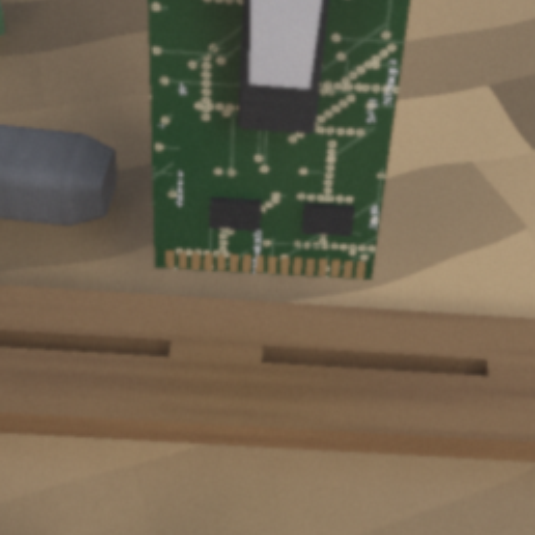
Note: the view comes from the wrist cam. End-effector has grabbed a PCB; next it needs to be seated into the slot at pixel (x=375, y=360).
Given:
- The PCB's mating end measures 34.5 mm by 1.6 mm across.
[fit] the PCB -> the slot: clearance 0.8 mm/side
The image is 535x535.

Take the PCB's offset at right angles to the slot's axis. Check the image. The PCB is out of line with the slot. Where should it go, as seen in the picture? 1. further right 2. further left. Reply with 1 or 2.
1

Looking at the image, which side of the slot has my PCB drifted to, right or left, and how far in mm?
Left, 20 mm

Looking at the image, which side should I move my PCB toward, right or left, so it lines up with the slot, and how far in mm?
Right, 20 mm

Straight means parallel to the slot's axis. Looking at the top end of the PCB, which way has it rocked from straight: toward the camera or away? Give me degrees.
Away from the camera, 5°

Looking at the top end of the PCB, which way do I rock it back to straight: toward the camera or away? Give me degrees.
Toward the camera, 5°

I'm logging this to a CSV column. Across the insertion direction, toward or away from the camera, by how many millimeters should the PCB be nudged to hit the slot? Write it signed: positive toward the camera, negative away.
7
